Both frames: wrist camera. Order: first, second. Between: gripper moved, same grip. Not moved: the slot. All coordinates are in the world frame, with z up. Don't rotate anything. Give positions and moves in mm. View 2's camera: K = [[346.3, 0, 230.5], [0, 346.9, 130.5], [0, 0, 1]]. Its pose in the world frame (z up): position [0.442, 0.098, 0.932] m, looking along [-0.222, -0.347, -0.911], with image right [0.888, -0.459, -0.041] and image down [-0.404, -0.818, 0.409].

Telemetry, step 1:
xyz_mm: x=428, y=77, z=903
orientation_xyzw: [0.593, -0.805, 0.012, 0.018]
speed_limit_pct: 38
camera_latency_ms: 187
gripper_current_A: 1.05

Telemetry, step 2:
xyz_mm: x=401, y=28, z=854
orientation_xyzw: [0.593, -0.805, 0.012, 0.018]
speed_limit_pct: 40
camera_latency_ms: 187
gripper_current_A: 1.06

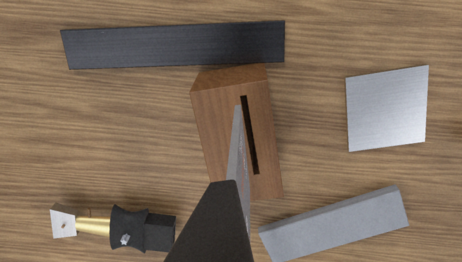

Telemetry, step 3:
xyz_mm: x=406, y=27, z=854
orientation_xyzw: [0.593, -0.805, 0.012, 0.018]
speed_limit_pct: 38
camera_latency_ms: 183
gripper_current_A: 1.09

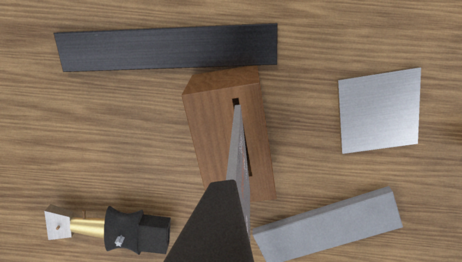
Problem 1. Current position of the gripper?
x=406, y=27, z=854
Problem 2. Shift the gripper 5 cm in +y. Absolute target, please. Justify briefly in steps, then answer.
Now at x=406, y=27, z=854
Move by x=0, y=50, z=0
x: 406 + 0 = 406
y: 27 + 50 = 77
z: 854 + 0 = 854
So: x=406, y=77, z=854
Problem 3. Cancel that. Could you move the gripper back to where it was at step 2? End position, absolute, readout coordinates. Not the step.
x=401, y=28, z=854
